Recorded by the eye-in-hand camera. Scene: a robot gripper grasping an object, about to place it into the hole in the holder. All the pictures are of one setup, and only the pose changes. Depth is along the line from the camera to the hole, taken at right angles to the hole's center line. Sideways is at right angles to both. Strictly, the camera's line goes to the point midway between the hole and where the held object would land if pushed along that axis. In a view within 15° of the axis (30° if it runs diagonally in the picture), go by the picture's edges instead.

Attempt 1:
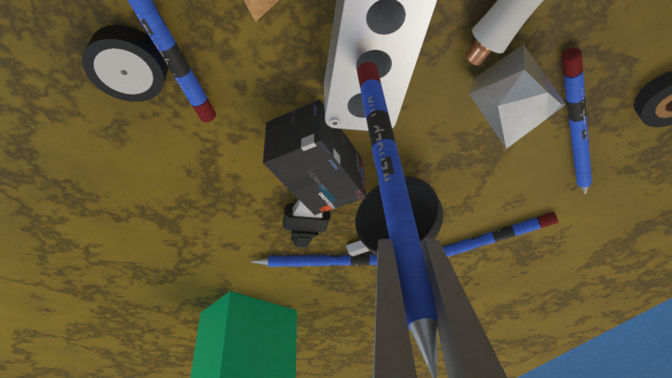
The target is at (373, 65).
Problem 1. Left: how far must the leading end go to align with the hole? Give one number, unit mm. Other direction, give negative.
-3.5
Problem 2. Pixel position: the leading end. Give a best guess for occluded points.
(367, 69)
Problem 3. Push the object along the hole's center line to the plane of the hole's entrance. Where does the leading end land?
(366, 65)
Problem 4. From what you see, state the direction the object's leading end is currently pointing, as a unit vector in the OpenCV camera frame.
[-0.09, -0.78, 0.62]
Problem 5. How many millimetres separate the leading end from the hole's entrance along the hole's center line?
2.8 mm

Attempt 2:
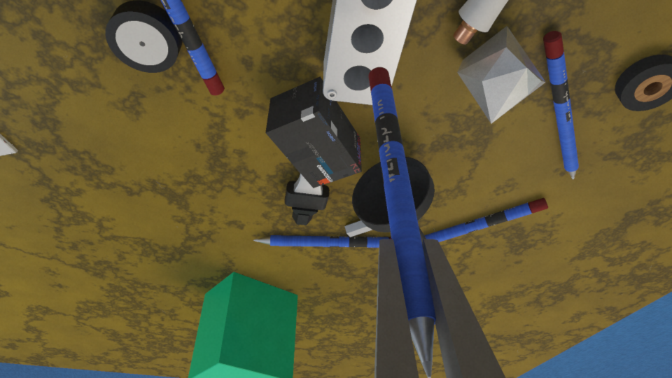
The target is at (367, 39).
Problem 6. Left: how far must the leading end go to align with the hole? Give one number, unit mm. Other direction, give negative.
4.0
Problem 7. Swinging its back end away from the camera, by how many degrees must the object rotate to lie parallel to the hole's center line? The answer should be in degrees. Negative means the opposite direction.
0.2
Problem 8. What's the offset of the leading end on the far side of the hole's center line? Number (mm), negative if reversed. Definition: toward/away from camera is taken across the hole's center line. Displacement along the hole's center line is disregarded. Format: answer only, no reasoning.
-0.1
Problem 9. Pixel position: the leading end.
(378, 74)
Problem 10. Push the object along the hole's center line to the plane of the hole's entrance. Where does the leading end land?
(374, 37)
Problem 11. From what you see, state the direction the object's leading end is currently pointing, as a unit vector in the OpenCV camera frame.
[-0.04, -0.76, 0.65]
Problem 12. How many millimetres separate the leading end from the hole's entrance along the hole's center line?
31.8 mm

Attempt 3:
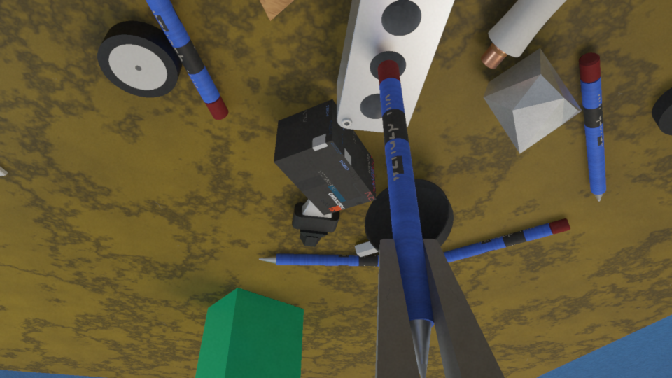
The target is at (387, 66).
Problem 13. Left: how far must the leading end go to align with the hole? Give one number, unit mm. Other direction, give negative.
0.0
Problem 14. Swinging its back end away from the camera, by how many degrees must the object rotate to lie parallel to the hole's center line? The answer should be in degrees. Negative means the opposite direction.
0.0
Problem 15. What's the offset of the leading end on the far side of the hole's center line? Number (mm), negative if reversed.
0.0
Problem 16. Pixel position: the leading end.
(388, 67)
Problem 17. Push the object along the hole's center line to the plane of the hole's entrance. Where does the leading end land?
(387, 66)
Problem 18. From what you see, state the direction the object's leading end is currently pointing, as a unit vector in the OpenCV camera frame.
[0.00, -0.79, 0.62]
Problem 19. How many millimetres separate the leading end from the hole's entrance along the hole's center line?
0.7 mm

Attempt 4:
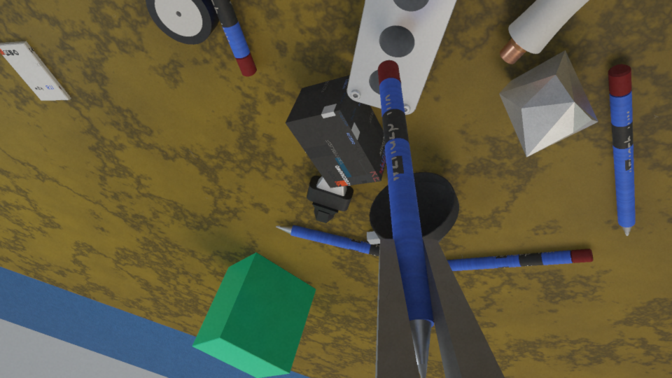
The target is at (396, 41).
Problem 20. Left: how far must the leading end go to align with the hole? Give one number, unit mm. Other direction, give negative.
-0.4
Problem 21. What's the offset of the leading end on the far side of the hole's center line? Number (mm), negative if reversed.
5.5
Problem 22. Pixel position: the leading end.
(388, 67)
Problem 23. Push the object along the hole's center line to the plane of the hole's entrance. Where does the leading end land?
(393, 51)
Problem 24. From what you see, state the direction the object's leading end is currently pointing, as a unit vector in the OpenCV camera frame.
[0.00, -0.79, 0.62]
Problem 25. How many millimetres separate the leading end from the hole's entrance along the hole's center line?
13.6 mm

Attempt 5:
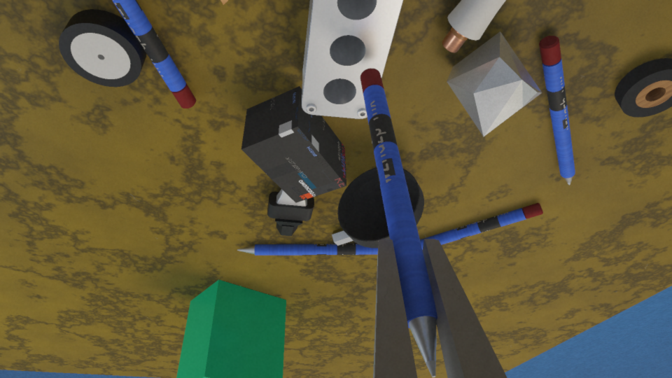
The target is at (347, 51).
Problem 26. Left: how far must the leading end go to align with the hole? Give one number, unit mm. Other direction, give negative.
9.7
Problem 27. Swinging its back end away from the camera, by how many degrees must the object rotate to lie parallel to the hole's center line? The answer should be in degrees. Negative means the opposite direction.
2.9
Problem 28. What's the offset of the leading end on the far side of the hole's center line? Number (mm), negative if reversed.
9.0
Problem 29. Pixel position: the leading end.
(370, 75)
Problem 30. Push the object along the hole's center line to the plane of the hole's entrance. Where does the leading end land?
(368, 64)
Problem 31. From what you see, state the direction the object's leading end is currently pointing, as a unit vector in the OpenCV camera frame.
[-0.08, -0.75, 0.65]
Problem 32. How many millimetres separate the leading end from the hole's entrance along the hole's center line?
8.8 mm

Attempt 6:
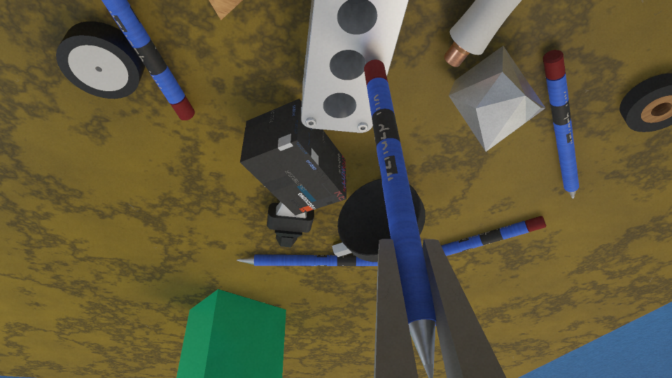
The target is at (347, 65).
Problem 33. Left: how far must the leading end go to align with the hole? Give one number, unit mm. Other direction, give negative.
12.3
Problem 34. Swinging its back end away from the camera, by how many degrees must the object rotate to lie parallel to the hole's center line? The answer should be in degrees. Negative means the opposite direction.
-0.5
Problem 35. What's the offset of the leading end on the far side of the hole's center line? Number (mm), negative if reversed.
2.1
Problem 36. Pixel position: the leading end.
(374, 67)
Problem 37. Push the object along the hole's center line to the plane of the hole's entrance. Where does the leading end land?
(374, 66)
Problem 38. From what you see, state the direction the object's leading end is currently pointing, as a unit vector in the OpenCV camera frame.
[-0.06, -0.79, 0.61]
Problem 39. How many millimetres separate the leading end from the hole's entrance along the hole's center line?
0.3 mm

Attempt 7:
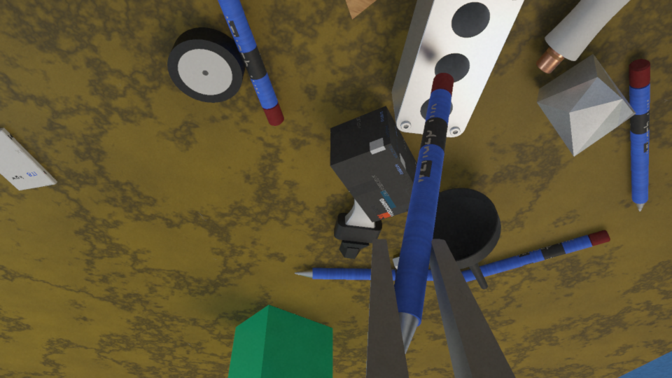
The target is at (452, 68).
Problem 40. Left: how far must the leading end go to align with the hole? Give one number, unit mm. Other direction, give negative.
-5.4
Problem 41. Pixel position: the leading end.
(443, 80)
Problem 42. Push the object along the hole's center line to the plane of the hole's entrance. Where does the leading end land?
(440, 69)
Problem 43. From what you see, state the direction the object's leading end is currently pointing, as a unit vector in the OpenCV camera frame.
[0.25, -0.73, 0.64]
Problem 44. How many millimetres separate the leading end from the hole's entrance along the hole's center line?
9.4 mm

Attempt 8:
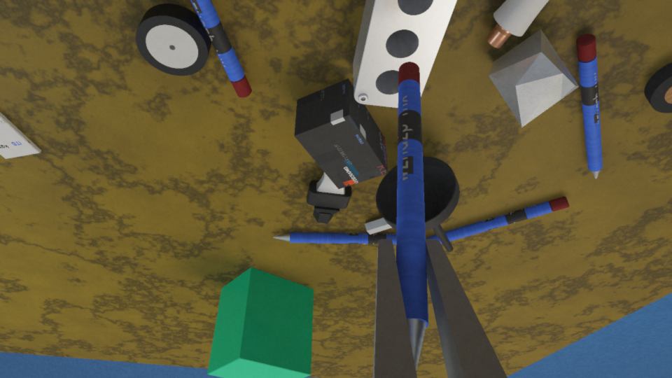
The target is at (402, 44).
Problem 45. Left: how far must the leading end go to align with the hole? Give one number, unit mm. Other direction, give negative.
1.4
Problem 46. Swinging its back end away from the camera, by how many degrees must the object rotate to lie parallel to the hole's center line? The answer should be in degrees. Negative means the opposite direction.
1.7
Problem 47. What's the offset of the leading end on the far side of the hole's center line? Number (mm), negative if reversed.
-5.2
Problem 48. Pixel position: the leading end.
(409, 69)
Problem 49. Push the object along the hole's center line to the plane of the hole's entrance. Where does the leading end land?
(403, 35)
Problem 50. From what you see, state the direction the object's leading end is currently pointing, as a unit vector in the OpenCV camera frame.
[0.09, -0.78, 0.62]
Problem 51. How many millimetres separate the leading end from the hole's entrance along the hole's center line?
28.0 mm
